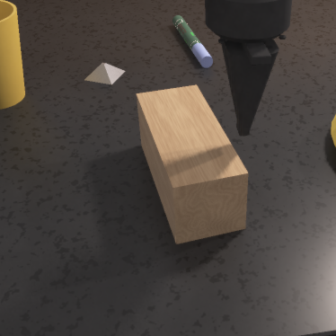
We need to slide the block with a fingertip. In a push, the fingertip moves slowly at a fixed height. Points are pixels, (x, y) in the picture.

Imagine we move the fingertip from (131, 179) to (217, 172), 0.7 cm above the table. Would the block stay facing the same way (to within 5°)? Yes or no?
No
